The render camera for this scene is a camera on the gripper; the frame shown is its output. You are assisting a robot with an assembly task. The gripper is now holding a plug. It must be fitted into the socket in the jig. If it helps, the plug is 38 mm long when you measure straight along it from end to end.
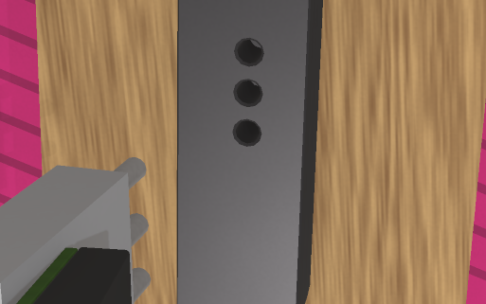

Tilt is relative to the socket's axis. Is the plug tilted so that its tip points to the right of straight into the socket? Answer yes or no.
yes
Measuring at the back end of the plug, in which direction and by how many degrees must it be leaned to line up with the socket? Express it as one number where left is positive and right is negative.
-6°
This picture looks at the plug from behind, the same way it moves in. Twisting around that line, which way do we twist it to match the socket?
Clockwise.
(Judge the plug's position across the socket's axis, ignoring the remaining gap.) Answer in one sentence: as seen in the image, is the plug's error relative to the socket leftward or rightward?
Its error is leftward.
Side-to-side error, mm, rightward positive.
-2.5 mm
